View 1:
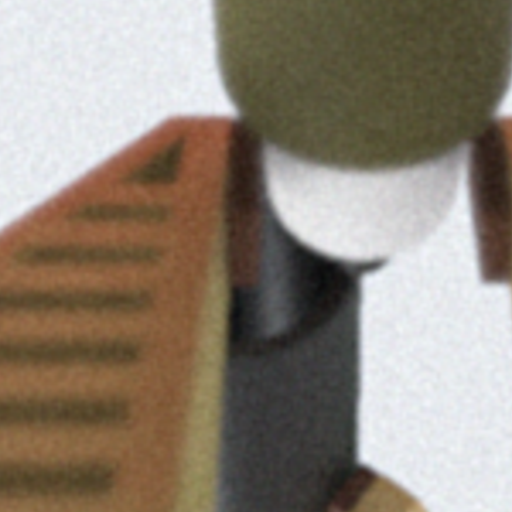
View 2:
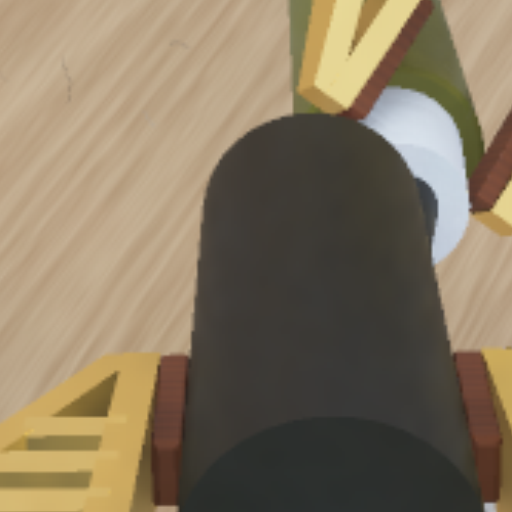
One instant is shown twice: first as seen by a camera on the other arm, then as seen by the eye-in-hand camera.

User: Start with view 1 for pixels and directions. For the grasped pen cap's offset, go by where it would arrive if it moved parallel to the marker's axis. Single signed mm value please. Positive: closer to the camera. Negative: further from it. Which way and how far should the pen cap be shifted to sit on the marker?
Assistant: 2
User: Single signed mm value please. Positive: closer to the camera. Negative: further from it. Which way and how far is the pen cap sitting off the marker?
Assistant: -2
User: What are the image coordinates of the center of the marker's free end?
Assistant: [362, 248]
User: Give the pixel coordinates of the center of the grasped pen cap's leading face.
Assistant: [235, 245]
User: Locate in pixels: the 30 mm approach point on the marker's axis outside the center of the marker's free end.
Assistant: [359, 427]
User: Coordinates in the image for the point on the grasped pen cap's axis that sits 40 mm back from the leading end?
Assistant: [252, 470]
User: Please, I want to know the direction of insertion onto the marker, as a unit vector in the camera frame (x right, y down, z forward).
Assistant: [-0.01, -0.60, -0.80]
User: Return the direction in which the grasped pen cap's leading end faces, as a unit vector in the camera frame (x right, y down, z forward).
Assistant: [-0.01, -0.60, -0.80]
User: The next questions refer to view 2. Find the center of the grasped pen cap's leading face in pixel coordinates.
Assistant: [311, 214]
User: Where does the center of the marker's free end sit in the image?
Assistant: [406, 250]
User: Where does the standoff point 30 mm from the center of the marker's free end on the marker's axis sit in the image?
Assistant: [433, 400]
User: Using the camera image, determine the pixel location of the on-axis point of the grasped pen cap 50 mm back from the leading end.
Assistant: [328, 496]
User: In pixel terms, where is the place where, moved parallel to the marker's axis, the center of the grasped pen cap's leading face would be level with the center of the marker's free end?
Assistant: [310, 205]
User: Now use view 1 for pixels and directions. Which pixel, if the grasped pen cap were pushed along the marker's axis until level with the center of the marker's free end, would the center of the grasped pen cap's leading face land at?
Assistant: [234, 229]
